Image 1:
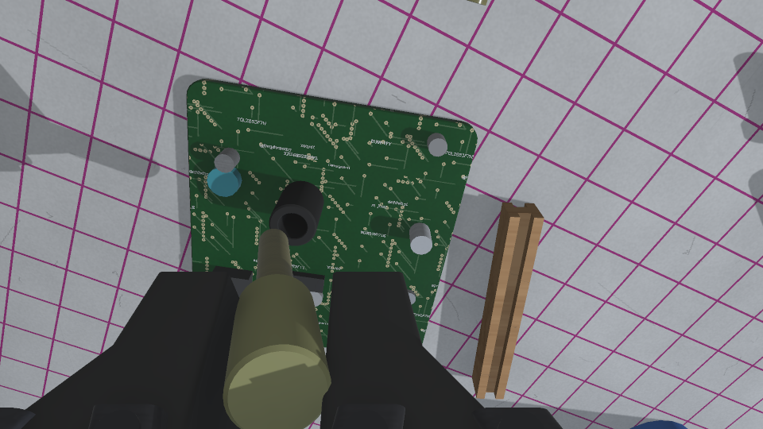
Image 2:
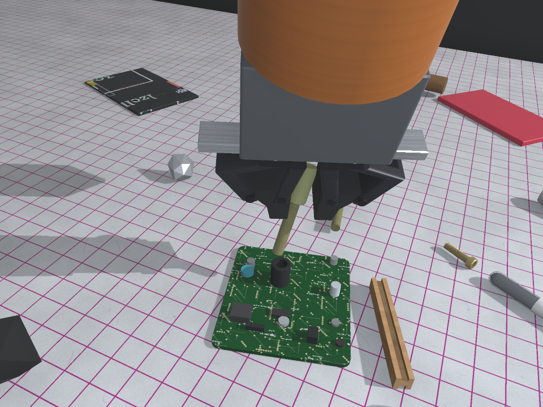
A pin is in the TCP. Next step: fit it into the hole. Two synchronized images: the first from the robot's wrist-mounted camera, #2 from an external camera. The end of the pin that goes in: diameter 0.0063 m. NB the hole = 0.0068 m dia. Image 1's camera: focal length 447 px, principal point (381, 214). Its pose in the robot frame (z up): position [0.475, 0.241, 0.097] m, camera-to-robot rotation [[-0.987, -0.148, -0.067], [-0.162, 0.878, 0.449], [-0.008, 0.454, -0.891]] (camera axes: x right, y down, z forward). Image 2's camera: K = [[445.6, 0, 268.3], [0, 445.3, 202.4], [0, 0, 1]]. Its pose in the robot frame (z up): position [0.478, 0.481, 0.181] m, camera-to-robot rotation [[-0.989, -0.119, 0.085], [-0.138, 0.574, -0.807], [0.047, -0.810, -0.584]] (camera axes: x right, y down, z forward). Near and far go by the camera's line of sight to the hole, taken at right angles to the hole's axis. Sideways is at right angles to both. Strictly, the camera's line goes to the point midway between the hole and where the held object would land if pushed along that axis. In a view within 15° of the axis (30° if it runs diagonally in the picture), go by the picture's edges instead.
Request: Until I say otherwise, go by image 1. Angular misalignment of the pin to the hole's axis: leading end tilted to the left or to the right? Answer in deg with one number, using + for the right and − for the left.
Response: -8

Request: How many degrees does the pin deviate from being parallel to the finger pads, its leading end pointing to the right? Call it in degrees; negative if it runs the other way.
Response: -14

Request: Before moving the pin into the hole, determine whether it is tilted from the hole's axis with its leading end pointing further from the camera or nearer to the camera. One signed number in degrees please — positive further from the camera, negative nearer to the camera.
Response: +17

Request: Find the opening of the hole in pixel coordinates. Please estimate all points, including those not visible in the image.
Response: (292, 226)

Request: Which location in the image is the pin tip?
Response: (273, 242)

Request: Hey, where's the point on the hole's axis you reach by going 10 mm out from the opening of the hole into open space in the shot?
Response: (283, 248)

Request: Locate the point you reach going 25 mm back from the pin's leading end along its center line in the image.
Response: (275, 287)

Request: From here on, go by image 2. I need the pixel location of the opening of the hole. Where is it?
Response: (281, 263)

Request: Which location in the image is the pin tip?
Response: (277, 252)

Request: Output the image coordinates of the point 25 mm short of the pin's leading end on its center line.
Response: (290, 213)

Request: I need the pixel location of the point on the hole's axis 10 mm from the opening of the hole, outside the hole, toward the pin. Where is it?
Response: (282, 250)

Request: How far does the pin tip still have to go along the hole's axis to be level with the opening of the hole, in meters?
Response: 0.0080 m

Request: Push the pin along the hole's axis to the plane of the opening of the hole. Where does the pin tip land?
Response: (276, 262)

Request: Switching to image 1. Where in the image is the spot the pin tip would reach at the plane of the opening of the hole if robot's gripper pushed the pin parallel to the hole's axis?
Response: (281, 225)
